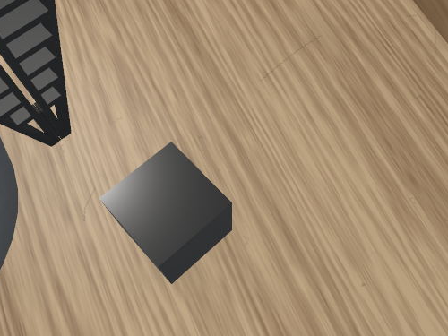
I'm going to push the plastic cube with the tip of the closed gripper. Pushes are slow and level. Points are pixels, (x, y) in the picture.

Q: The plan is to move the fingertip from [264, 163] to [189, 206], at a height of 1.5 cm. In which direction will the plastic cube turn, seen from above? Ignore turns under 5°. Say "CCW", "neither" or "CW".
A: neither

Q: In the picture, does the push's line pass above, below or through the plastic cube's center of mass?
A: Through it

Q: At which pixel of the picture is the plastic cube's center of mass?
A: [171, 215]
